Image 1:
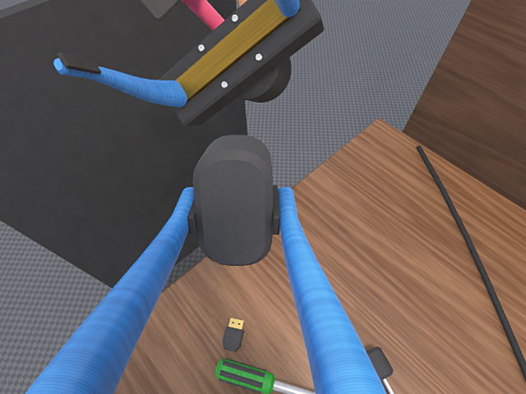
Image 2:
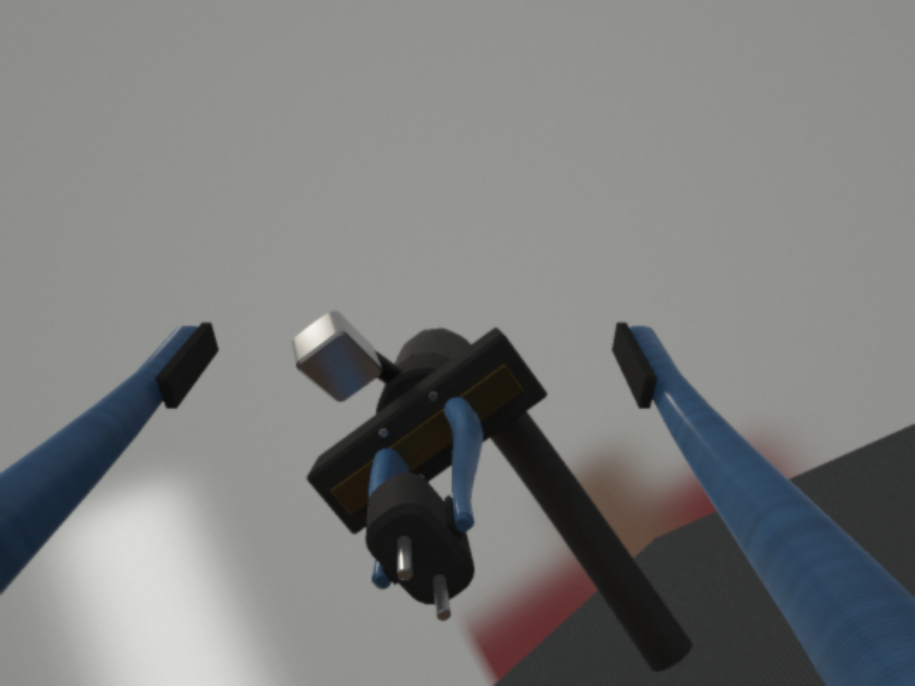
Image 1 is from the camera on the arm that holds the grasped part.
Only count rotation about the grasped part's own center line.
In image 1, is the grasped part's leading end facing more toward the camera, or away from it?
away
